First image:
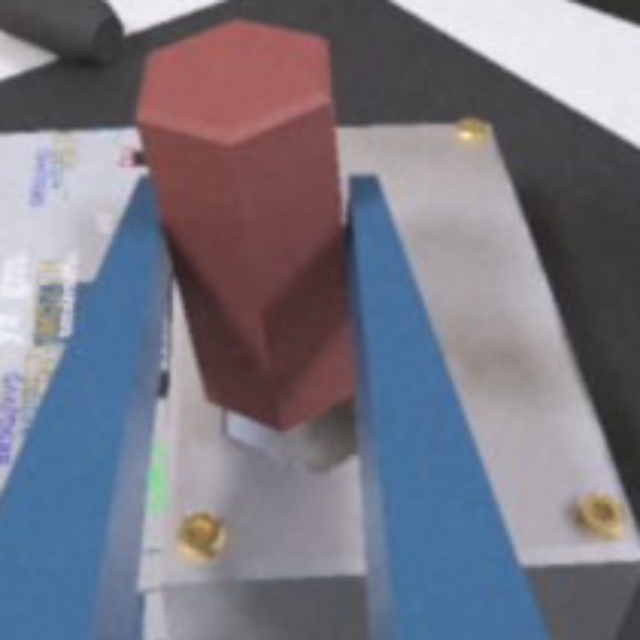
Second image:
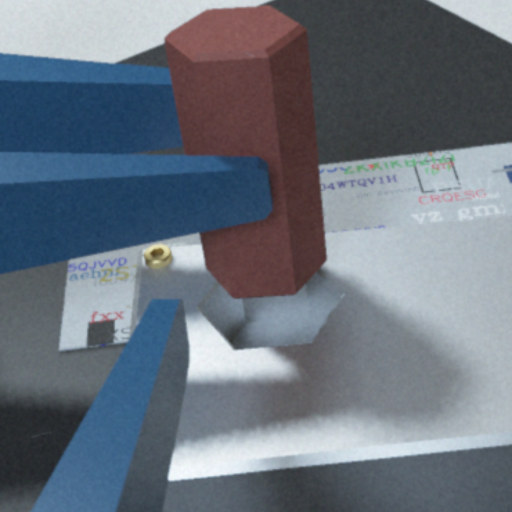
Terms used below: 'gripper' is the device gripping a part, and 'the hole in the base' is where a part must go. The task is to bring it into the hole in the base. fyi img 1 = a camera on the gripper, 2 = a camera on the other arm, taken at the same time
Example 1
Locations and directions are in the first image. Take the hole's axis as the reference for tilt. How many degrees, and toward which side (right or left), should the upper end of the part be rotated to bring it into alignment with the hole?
6° to the right

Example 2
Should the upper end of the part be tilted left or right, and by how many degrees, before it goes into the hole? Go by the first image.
Right, 6 degrees
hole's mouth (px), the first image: x=310, y=387

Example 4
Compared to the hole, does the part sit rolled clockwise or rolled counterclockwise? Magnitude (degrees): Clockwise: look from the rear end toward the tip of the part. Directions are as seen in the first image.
clockwise, 3 degrees

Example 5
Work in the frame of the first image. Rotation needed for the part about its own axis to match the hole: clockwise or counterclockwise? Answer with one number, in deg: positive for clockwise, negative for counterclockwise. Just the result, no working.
-3
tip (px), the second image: x=267, y=267
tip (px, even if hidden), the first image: x=283, y=365
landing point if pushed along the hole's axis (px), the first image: x=283, y=389
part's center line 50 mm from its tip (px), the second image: x=238, y=56
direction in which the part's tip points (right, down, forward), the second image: [0.04, 0.80, 0.61]
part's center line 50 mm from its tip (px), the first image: x=239, y=108
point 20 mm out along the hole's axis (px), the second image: x=261, y=231
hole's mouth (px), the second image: x=270, y=299
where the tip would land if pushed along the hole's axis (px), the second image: x=269, y=286
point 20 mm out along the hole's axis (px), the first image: x=313, y=300
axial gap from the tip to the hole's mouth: 5.7 mm
